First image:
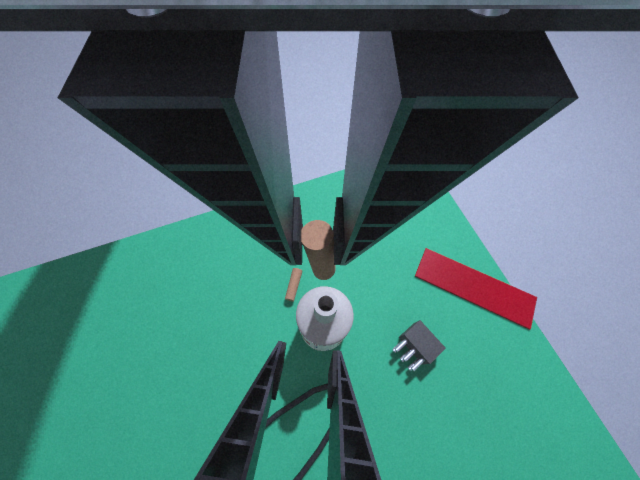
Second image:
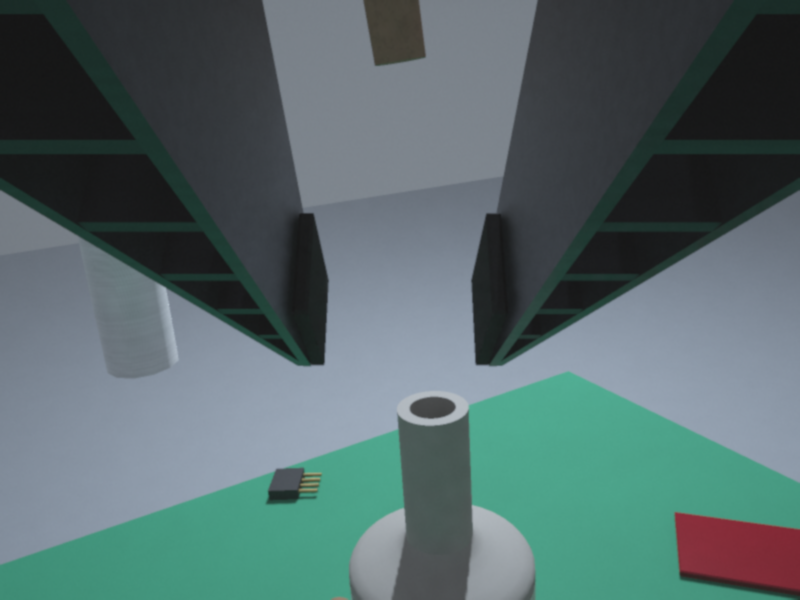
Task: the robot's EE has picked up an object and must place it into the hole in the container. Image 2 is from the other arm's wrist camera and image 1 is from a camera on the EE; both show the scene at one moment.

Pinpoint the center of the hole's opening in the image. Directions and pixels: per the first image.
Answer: [325, 303]
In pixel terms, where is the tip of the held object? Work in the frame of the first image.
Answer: [324, 269]
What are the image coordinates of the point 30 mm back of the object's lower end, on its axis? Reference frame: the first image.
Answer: [318, 243]
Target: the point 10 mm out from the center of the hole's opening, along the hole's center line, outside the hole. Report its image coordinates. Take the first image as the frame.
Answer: [326, 300]
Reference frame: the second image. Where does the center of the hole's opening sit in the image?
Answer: [432, 407]
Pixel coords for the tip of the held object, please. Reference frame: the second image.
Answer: [400, 61]
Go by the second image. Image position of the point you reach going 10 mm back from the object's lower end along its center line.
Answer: [393, 12]
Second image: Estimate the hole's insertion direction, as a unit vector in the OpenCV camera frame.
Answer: [0.06, 0.95, 0.32]
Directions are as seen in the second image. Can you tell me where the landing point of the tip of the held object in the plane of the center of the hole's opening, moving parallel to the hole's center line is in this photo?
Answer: [421, 410]
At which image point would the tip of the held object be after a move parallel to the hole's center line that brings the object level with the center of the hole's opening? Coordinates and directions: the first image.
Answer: [321, 304]
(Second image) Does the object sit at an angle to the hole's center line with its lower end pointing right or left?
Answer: right
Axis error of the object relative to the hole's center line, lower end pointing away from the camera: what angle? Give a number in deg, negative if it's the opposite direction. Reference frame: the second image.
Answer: -1.1
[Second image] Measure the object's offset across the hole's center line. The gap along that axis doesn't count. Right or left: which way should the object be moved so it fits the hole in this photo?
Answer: right
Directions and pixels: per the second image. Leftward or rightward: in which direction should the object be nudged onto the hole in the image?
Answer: Rightward
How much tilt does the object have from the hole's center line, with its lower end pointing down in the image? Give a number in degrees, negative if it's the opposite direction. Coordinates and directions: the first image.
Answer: 1.9
